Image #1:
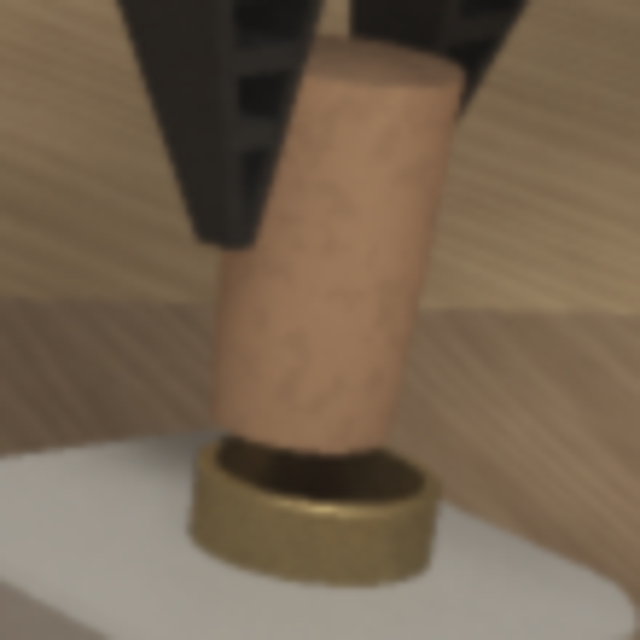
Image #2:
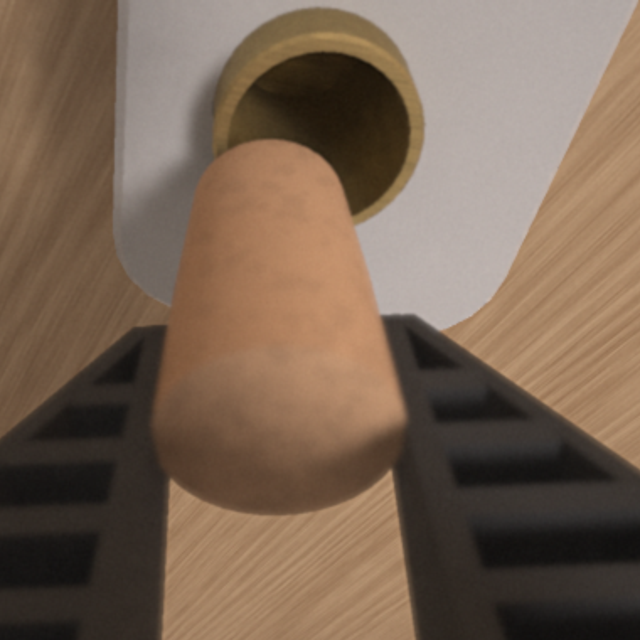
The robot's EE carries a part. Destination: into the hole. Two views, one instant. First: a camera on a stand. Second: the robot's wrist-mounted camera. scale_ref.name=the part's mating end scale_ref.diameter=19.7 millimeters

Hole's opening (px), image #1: (320, 468)
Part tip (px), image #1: (299, 423)
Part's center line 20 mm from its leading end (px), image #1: (329, 219)
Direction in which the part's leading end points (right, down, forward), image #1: [-0.12, 0.91, 0.41]
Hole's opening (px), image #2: (318, 145)
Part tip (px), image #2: (269, 211)
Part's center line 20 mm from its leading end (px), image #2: (274, 323)
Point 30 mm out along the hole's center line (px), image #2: (349, 321)
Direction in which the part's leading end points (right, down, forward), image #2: [-0.02, -0.72, 0.69]
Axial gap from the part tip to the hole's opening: 1 mm
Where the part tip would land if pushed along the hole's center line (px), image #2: (268, 204)
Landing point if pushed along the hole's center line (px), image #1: (297, 438)
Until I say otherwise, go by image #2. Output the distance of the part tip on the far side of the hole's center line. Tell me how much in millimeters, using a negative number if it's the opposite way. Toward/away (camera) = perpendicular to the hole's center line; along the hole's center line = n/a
+6
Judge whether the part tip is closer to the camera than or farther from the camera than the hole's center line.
Farther
